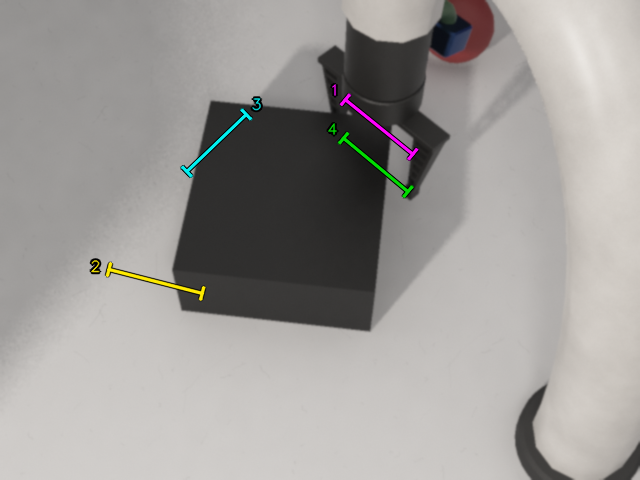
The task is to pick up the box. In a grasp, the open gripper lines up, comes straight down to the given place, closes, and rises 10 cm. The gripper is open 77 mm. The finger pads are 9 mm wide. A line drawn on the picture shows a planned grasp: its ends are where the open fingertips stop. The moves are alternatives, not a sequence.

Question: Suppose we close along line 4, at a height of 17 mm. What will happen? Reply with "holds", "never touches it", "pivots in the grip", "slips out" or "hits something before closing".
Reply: slips out

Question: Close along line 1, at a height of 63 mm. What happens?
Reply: It slips out as the fingers close.
